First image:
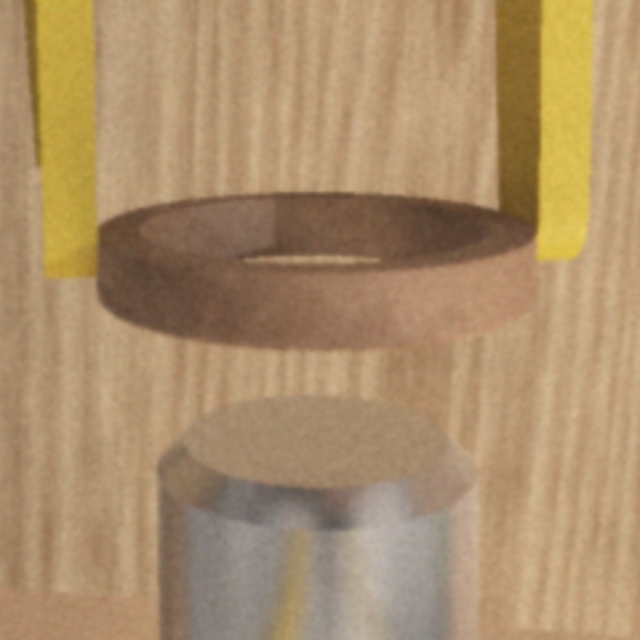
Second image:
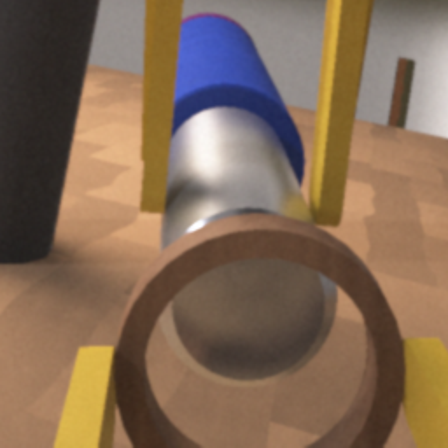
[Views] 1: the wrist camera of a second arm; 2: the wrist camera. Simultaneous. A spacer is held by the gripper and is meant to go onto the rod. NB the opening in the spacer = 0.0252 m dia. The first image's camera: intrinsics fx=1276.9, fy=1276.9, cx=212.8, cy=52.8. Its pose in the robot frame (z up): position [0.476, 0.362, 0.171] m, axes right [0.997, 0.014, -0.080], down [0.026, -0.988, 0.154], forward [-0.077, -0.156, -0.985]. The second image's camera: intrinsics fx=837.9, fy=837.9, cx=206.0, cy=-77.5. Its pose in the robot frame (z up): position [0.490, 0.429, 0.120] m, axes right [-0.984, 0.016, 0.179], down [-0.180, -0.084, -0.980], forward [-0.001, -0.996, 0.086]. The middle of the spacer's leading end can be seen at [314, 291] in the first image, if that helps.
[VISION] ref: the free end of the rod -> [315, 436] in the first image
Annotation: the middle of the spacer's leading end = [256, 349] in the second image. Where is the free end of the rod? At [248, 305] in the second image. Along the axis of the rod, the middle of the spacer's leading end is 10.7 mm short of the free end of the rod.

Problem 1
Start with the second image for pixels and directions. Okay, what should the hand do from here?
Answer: It's lined up and straight, so slide it straight on.
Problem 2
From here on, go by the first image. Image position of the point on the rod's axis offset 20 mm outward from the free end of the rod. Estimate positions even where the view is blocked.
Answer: [313, 165]
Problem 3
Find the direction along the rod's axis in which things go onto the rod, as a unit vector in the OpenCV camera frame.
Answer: [0.01, 1.00, 0.05]
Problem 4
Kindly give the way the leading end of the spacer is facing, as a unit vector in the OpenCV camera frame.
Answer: [0.01, 1.00, 0.05]
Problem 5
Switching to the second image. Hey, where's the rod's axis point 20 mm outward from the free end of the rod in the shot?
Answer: [264, 399]
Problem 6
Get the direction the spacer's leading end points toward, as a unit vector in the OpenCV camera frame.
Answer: [-0.03, -0.03, 1.00]
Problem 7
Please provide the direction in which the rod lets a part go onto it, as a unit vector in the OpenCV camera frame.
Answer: [-0.03, -0.03, 1.00]
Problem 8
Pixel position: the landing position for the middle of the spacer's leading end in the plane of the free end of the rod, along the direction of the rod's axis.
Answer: [248, 304]
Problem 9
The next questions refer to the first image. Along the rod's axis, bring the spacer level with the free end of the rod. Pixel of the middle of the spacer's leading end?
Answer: [315, 437]
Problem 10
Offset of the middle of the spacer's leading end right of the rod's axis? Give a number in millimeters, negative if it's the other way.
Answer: 0.0
